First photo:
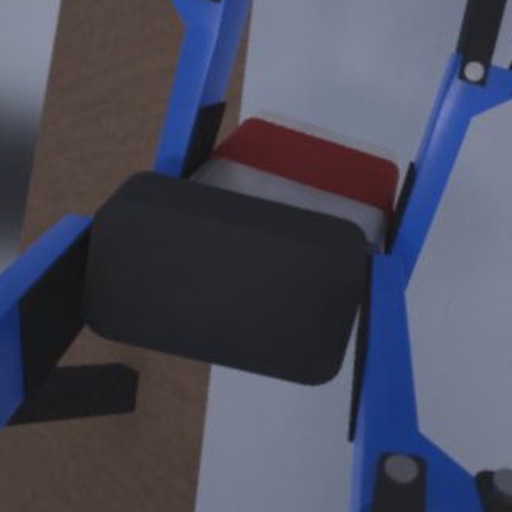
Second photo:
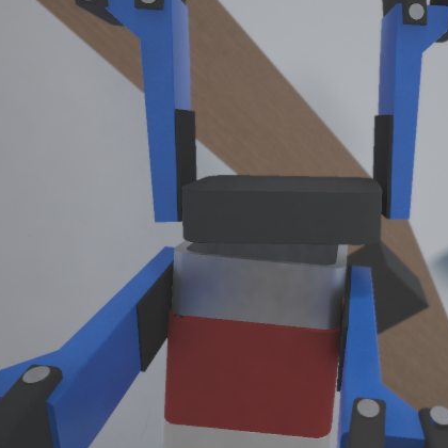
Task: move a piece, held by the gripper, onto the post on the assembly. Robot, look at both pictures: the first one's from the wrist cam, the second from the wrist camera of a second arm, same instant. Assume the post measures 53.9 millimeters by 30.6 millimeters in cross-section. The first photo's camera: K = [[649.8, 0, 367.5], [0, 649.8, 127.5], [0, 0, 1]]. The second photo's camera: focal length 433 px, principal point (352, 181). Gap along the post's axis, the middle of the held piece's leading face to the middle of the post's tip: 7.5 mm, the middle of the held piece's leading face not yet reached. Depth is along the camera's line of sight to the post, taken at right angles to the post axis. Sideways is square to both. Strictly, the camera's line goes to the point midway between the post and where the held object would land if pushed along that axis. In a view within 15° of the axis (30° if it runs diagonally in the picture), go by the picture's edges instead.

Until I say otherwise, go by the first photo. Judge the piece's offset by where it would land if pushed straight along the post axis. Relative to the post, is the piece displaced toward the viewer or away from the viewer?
Toward the viewer
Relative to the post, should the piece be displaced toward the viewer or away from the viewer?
Away from the viewer
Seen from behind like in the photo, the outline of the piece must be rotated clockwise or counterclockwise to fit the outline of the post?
clockwise
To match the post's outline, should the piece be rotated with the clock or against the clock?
with
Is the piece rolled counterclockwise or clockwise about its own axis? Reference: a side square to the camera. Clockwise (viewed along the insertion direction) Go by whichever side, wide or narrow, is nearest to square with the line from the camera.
Counterclockwise
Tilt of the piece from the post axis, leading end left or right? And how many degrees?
5° left
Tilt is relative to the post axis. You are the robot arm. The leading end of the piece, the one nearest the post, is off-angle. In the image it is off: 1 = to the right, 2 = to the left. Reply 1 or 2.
2
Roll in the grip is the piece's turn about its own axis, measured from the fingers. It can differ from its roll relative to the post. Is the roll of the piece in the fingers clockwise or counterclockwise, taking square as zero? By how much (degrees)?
7° clockwise
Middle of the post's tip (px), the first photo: (267, 265)
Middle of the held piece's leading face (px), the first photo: (237, 260)
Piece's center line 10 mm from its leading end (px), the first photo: (227, 283)
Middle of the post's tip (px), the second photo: (267, 246)
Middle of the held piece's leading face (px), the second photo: (287, 229)
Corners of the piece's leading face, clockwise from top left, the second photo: (175, 243), (212, 216), (373, 218), (383, 245)
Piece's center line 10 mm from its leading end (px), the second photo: (287, 199)
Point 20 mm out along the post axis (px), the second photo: (272, 188)
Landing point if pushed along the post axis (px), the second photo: (285, 251)
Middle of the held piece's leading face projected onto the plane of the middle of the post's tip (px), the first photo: (245, 246)
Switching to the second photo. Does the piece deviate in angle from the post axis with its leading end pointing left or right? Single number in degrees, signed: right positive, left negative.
+4
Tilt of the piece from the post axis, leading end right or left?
Right
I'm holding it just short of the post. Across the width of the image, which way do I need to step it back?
To the left.
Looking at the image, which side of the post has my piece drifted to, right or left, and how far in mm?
Right, 6 mm
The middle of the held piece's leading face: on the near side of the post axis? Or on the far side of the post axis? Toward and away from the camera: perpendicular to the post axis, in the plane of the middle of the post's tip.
Near side
